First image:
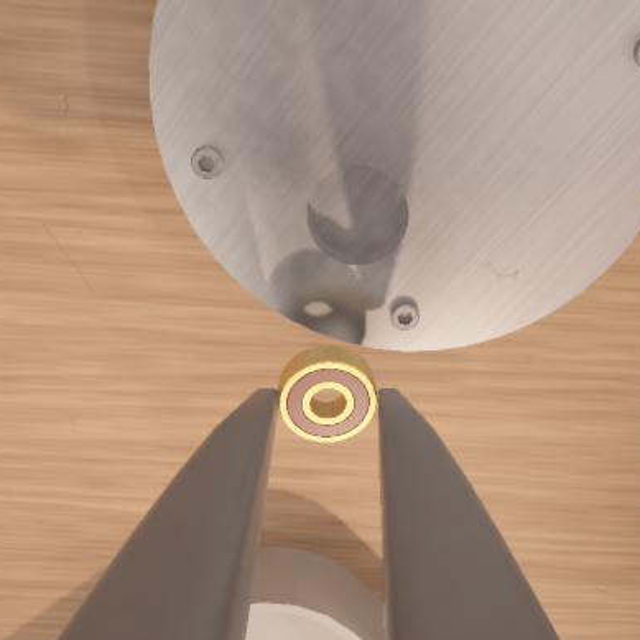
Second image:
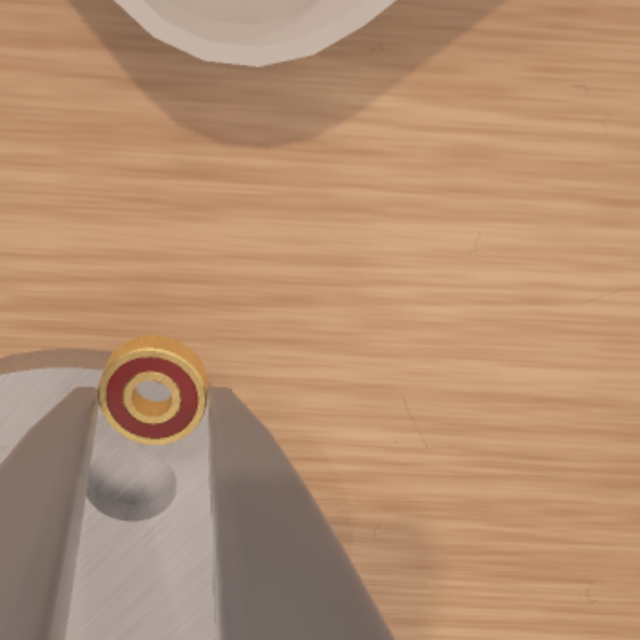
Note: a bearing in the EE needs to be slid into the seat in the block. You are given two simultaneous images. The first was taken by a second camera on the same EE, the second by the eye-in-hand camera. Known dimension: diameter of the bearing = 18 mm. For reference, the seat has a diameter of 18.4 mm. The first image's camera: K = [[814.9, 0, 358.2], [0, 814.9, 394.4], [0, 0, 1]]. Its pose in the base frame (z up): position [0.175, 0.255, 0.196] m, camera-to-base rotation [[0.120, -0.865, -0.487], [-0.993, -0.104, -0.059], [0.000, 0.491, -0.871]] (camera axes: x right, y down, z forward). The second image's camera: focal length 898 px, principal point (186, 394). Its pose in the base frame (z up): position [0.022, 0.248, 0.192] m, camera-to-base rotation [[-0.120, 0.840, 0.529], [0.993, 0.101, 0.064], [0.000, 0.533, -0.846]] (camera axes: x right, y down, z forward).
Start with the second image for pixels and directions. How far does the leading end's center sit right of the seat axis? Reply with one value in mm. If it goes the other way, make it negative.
3.2
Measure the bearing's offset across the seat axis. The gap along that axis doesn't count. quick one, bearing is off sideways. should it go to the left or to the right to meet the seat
to the left
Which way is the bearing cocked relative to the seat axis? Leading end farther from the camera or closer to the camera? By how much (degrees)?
farther, 4°
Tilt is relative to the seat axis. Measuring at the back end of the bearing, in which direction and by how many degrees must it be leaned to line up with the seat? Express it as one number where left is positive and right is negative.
-5°
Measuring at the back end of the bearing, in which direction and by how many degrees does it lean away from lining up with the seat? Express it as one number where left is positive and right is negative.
+5°
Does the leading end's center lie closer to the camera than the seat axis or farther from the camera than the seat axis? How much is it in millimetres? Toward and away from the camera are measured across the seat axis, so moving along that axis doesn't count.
closer, 29.8 mm
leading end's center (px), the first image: (326, 386)
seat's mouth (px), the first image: (357, 216)
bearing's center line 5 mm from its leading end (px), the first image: (328, 402)
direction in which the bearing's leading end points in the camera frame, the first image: [-0.08, -0.56, 0.82]
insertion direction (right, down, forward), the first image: [0.00, -0.49, 0.87]
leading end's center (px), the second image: (155, 383)
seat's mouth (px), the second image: (130, 485)
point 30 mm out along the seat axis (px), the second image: (120, 595)
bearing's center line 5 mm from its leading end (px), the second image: (152, 397)
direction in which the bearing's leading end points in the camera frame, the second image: [0.08, -0.46, 0.89]
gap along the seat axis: 9.8 mm
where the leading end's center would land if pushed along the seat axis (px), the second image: (157, 355)
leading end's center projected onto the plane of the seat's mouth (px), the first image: (328, 362)
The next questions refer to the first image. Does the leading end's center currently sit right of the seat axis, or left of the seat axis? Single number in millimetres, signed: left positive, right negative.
4.2
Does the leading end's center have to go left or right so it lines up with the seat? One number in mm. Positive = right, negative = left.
4.2
